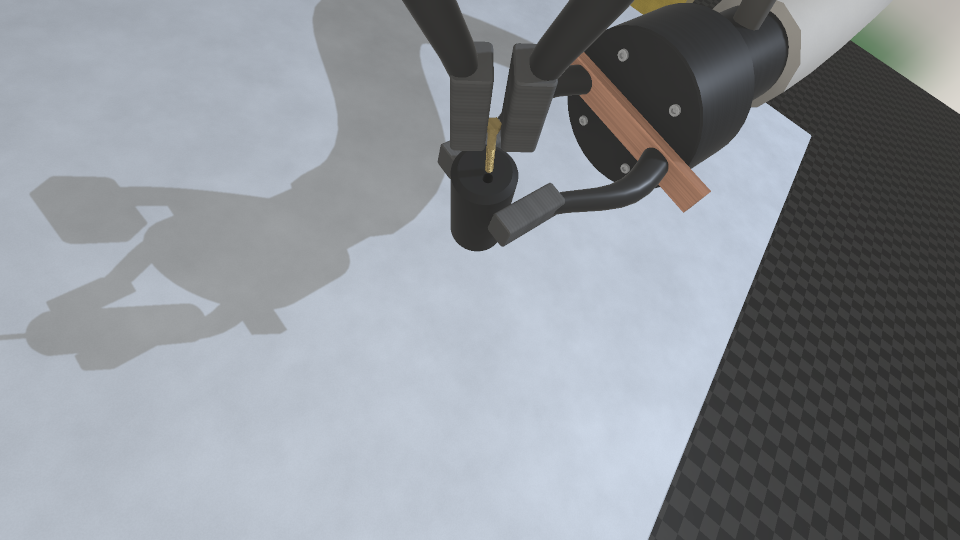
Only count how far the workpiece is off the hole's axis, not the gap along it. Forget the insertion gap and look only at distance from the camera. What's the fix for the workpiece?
Move it toward the camera.
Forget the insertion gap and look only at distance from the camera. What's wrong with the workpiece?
Too far from the camera.
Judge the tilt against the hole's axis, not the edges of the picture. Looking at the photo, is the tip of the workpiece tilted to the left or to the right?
To the right.
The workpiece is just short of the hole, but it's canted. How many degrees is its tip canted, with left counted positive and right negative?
-2°
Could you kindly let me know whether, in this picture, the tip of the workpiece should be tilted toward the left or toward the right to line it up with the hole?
The tip should be tilted toward the left.
